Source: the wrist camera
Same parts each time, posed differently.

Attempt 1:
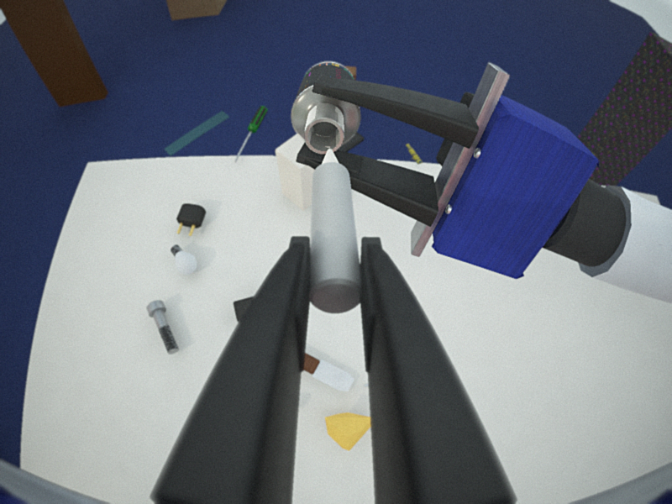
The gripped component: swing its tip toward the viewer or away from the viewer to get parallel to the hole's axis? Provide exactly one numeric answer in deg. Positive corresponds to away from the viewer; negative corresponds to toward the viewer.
2
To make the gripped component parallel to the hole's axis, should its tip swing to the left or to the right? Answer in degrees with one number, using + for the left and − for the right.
-2
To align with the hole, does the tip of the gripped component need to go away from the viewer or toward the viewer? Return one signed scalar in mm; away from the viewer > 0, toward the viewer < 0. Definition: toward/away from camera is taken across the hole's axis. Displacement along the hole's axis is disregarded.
-1.8
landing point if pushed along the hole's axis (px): x=330, y=140

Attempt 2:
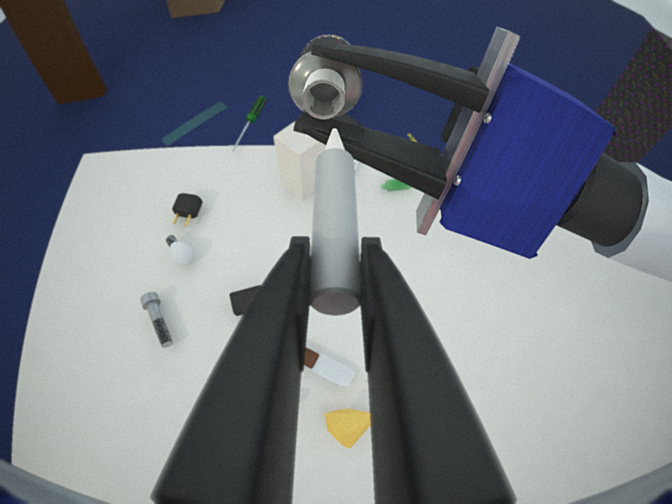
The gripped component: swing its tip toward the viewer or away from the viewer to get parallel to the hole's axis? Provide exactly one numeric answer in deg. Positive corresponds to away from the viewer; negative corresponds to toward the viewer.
11
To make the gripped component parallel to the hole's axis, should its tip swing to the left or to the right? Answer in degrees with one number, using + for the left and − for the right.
-1
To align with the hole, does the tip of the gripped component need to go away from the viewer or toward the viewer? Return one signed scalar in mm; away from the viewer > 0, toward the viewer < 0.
-10.6
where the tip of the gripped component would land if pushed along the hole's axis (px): x=334, y=123

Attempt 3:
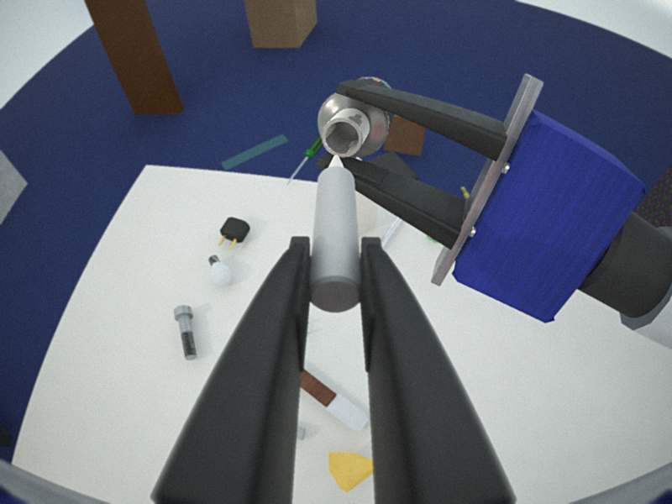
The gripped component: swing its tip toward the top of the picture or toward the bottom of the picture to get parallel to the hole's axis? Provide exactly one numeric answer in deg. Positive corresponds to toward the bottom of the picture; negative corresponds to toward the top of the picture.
7
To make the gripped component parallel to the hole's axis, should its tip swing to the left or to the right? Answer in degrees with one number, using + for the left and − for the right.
-12
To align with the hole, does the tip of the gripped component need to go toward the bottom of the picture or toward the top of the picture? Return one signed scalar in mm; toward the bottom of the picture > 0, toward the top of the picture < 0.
-7.9
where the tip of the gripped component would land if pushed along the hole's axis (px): x=338, y=154

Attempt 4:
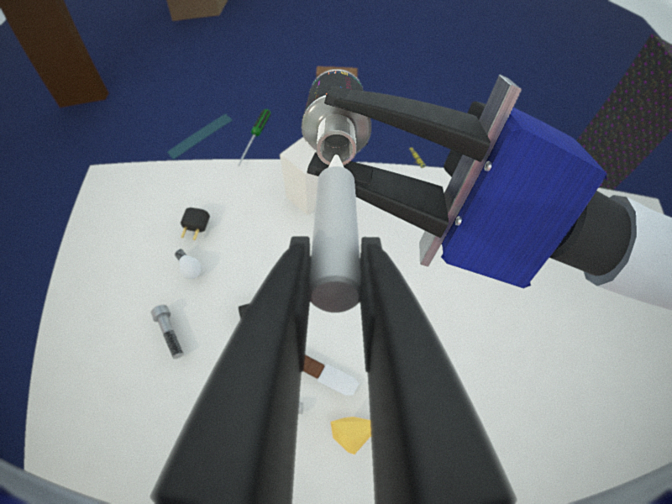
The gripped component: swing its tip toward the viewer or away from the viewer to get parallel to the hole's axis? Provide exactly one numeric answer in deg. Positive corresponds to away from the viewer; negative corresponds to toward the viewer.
0
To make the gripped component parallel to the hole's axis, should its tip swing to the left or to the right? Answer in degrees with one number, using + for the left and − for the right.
0
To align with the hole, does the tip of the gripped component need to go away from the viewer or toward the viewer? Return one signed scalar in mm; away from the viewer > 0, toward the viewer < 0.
0.0
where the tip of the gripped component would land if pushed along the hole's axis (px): x=336, y=149

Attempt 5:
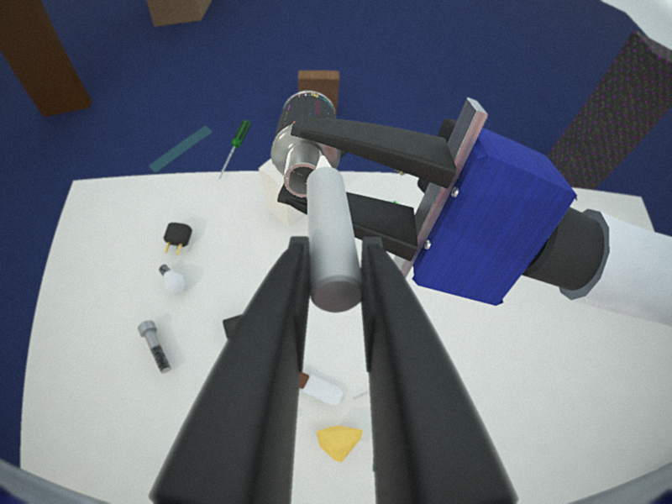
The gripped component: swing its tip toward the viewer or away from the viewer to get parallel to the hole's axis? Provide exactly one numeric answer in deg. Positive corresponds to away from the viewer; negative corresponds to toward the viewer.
0
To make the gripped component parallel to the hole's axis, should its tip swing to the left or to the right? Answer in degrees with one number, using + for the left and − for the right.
-2
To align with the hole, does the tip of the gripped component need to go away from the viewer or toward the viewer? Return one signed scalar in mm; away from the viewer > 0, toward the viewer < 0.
13.9
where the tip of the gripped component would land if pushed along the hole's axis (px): x=322, y=154

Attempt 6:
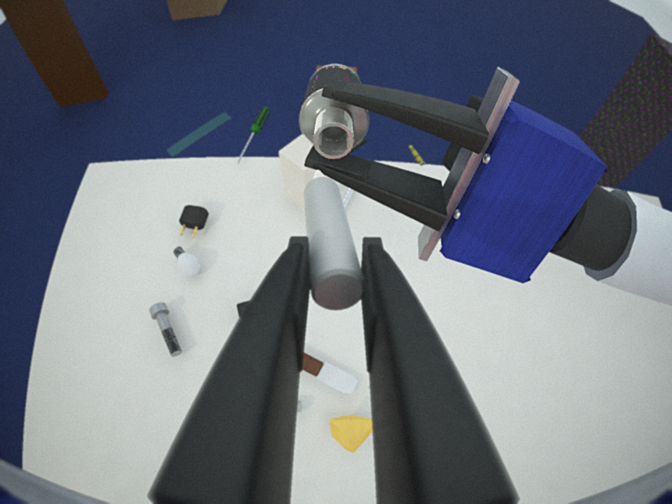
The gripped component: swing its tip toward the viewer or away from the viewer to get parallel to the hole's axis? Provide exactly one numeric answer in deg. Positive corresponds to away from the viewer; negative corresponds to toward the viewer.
-6
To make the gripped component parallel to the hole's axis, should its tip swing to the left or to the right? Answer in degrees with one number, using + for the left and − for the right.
-6
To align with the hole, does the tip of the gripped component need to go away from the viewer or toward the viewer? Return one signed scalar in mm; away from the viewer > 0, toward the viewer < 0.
-11.2
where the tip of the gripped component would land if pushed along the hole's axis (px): x=319, y=162

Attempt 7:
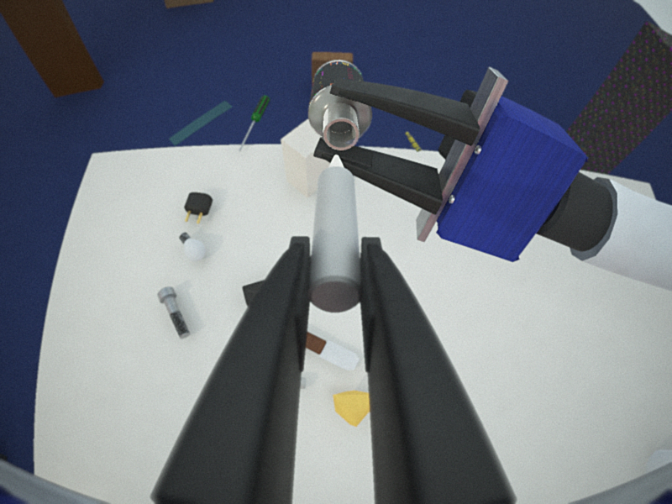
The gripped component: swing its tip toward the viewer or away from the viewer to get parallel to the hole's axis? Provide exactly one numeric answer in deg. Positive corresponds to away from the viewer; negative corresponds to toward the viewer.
-3
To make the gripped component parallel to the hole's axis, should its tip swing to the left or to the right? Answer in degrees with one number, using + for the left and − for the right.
1
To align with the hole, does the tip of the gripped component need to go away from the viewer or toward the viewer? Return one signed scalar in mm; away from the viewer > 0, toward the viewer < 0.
2.3
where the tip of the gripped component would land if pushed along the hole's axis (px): x=335, y=130

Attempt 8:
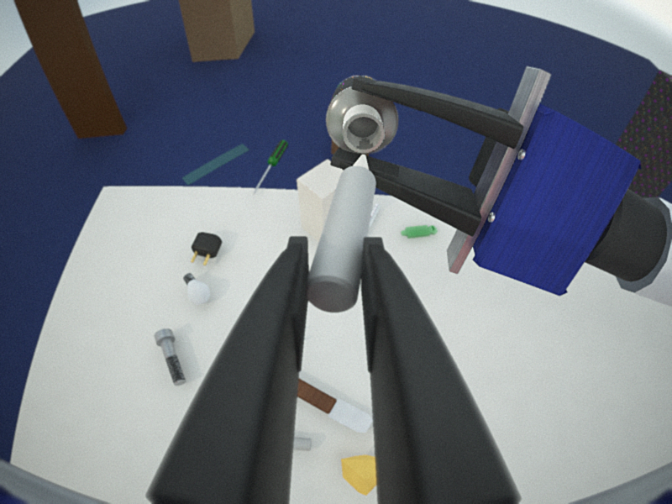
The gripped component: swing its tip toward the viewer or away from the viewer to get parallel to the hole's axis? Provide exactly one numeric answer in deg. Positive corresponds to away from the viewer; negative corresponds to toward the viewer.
8
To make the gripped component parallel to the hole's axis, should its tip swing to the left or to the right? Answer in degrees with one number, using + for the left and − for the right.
8
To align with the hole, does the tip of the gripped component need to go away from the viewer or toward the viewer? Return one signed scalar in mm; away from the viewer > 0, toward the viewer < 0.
-9.7
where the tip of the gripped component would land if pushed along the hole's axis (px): x=363, y=154
